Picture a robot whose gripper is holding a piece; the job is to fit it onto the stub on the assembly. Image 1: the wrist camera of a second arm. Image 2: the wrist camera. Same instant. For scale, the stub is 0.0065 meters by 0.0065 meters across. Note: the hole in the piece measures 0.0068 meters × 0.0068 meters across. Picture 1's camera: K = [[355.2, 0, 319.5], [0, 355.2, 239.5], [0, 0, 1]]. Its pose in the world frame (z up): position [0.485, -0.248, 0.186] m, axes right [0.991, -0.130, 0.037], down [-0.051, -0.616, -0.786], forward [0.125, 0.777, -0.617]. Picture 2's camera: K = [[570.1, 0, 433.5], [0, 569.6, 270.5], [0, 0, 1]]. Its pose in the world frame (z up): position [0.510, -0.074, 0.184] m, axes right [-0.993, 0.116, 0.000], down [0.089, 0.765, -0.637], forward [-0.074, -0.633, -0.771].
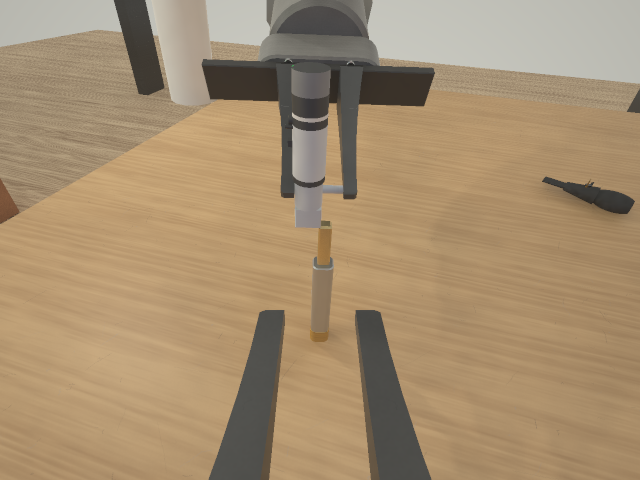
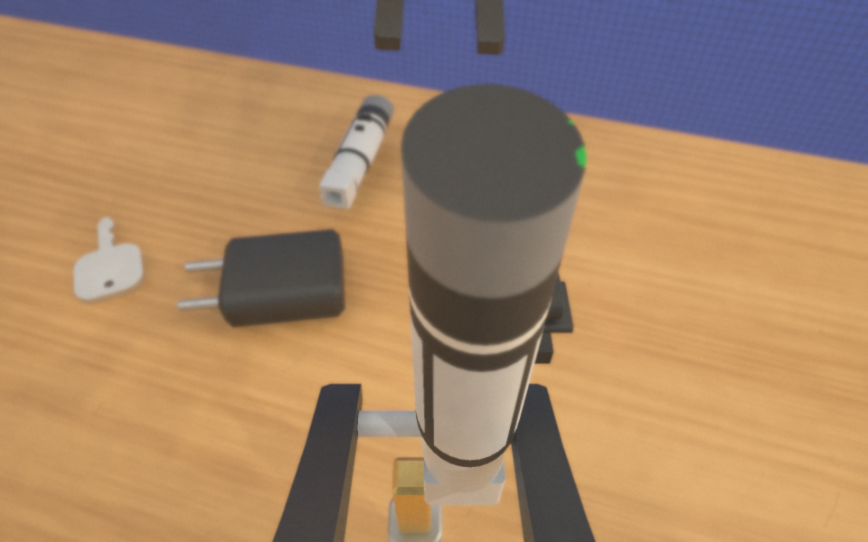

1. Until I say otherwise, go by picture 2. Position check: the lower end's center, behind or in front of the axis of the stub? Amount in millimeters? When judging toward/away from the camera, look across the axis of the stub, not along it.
Behind, 0.4 mm
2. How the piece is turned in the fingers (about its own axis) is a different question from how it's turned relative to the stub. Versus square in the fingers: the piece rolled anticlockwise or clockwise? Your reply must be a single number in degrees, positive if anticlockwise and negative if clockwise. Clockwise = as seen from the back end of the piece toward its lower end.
0
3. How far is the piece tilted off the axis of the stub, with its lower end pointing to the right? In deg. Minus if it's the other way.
0
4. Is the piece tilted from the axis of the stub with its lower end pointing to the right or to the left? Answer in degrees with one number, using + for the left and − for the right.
0
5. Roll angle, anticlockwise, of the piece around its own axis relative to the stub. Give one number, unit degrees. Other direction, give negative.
0
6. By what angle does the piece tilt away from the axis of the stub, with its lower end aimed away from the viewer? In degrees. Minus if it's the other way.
0
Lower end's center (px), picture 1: [308, 220]
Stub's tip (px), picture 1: [325, 223]
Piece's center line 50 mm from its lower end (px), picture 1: [310, 116]
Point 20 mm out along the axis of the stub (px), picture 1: [327, 187]
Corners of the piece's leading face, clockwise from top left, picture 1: [295, 213], [320, 213], [320, 228], [294, 227]
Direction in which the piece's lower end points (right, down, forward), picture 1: [-0.04, 0.79, 0.62]
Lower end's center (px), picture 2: [460, 468]
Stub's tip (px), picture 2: [411, 473]
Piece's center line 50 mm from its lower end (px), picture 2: [478, 285]
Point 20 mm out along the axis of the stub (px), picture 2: [406, 423]
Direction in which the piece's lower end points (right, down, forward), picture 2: [0.00, 0.64, 0.77]
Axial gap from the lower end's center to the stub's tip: 1.6 mm
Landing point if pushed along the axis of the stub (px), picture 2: [460, 471]
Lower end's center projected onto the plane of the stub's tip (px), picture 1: [307, 223]
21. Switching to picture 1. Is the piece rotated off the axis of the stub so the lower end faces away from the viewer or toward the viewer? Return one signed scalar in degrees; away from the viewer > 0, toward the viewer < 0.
0
